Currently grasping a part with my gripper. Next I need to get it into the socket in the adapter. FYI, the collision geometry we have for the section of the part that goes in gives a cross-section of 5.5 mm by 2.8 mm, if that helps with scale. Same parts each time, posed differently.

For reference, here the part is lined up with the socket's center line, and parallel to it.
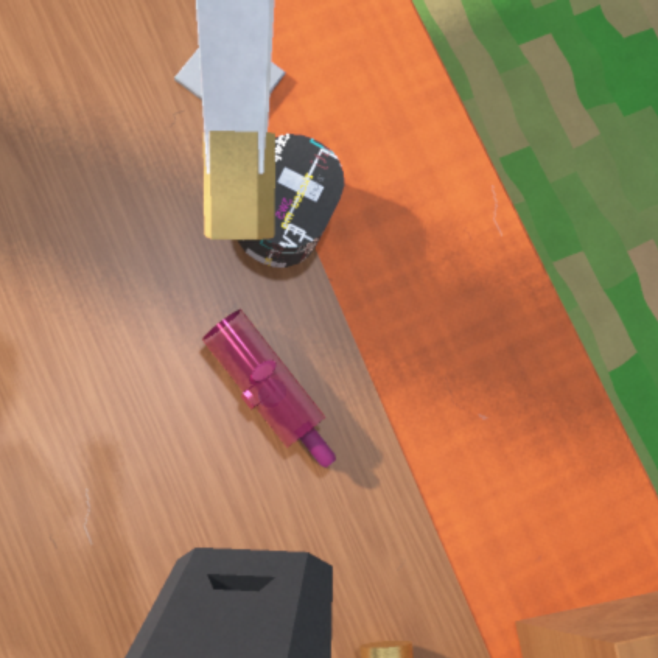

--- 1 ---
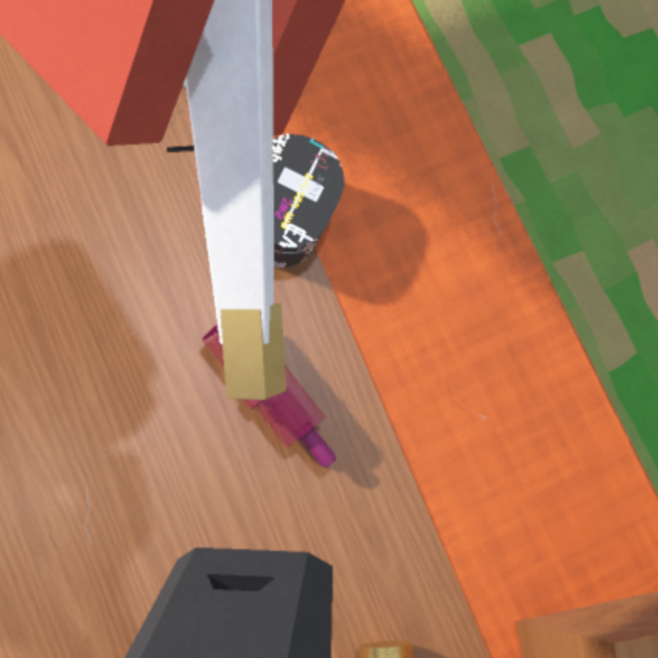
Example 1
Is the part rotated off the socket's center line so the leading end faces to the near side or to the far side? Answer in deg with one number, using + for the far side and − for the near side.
2.3
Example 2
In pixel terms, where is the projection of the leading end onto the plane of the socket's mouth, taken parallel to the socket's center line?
(251, 552)
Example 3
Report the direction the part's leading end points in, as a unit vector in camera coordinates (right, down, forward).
[0.06, 0.96, 0.29]
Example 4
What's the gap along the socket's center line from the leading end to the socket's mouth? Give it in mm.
14.6 mm

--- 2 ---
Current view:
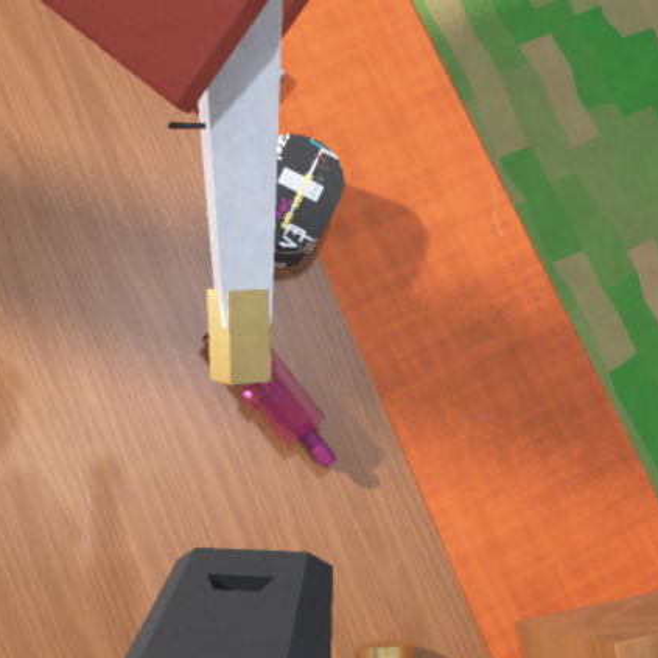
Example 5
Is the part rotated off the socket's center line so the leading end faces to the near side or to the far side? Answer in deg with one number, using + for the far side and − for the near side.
-2.0
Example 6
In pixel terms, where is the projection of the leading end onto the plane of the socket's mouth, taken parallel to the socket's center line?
(246, 557)
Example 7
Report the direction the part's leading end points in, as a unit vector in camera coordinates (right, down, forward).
[0.02, 0.98, 0.21]
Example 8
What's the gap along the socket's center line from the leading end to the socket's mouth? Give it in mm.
16.1 mm

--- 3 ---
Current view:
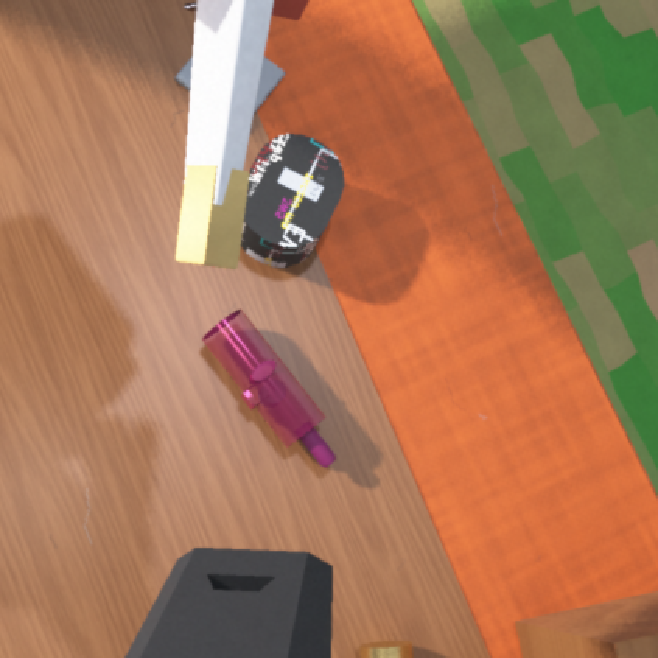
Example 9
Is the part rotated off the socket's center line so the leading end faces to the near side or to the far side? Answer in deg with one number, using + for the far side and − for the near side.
-5.6
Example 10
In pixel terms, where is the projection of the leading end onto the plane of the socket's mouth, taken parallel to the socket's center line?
(206, 559)
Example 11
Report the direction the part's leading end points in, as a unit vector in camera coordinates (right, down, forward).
[-0.14, 0.98, 0.14]
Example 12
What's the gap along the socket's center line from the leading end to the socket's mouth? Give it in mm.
26.0 mm

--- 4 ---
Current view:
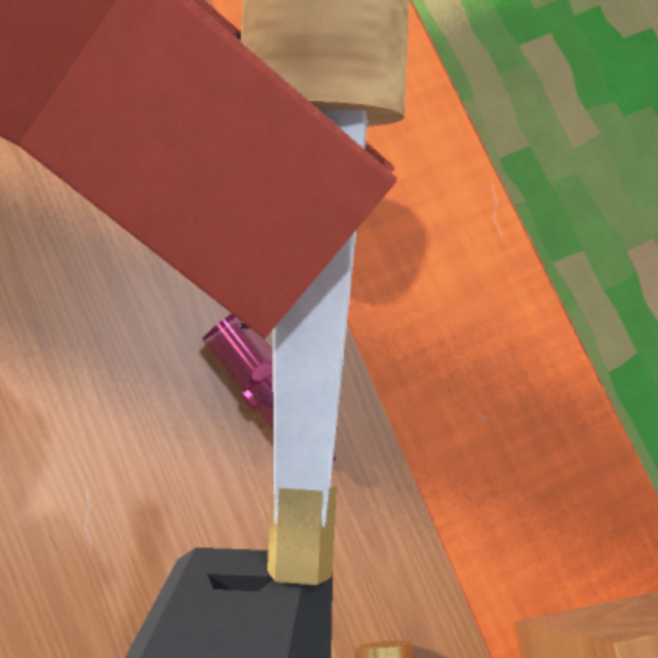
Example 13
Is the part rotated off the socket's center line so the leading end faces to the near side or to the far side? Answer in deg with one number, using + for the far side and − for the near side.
-9.0
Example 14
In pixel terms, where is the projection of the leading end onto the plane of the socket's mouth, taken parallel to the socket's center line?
(297, 584)
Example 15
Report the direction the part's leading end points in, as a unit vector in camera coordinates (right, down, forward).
[-0.05, 0.99, 0.09]
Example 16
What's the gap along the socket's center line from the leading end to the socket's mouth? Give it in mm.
0.4 mm

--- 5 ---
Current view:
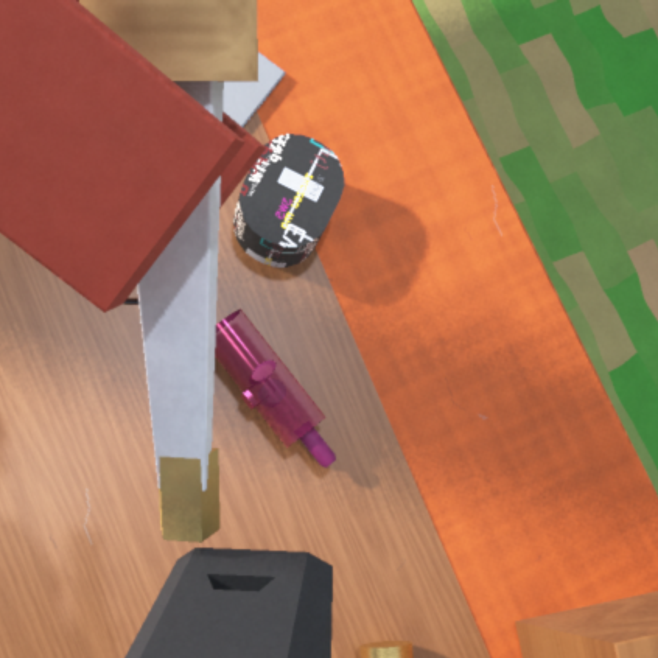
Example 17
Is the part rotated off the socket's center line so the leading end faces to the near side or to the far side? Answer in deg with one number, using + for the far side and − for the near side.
4.8
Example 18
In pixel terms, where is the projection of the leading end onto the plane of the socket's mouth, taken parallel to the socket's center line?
(186, 557)
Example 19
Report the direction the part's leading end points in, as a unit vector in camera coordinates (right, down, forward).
[0.00, 0.95, 0.33]
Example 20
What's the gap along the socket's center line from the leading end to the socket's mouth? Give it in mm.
2.2 mm

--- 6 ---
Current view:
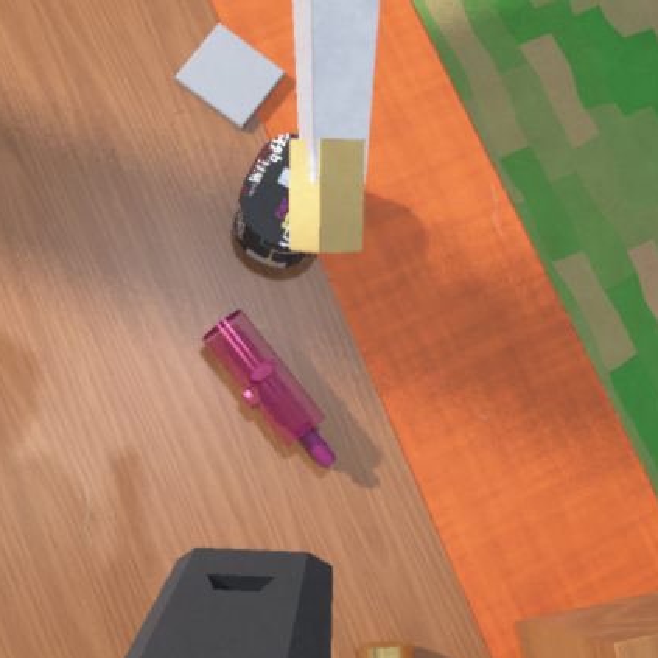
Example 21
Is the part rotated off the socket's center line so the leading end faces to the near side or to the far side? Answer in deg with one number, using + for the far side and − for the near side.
0.0
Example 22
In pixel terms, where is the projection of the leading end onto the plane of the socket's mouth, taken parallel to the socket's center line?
(325, 602)
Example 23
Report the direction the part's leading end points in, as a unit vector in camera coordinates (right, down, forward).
[-0.01, 0.97, 0.24]
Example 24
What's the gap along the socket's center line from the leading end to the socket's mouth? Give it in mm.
27.8 mm
